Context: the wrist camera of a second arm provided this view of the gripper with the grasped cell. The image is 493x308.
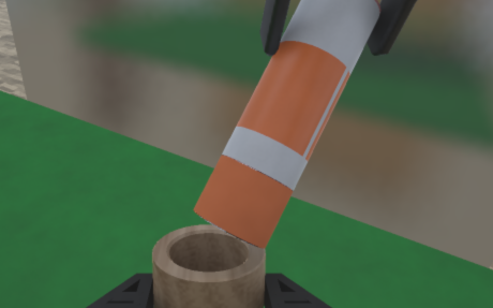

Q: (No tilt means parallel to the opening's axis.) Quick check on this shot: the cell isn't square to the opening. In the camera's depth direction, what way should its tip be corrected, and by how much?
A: Away from the camera, 19.1°
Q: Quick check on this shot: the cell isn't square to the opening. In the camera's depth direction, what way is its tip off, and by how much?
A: Toward the camera, 19.1°
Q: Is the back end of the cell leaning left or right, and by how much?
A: Right, 26.9°
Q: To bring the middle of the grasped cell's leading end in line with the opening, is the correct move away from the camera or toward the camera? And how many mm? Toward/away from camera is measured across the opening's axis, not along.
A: 4 mm away
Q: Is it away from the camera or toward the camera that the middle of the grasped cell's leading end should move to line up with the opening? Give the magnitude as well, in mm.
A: 4 mm away
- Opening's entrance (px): (208, 248)
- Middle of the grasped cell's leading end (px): (228, 229)
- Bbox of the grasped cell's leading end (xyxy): [192, 210, 264, 249]
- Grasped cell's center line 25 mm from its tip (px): (271, 144)
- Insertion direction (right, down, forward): [0.00, 0.98, 0.22]
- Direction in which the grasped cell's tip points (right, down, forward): [-0.46, 0.88, -0.09]
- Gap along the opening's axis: 8 mm
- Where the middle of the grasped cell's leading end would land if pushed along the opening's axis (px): (228, 256)
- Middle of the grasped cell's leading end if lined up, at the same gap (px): (208, 222)
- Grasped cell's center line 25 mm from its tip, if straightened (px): (229, 135)
